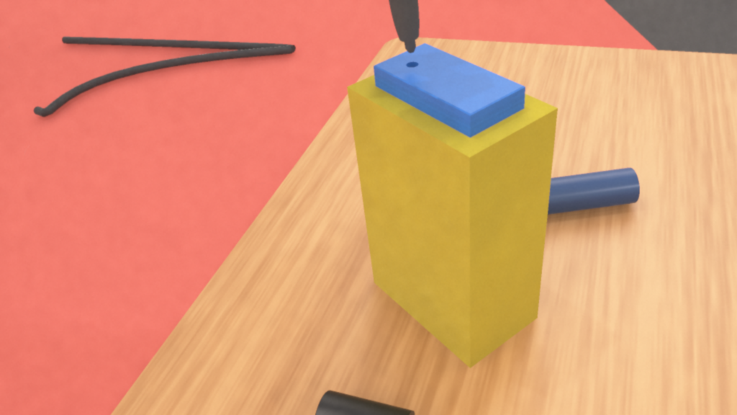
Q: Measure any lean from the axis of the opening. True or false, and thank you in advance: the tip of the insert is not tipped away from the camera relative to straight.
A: False
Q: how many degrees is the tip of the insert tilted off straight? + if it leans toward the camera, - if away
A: -5°
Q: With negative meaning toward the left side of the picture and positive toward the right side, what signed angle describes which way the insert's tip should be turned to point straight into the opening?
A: -4°
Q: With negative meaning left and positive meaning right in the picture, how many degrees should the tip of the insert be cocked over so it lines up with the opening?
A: -4°
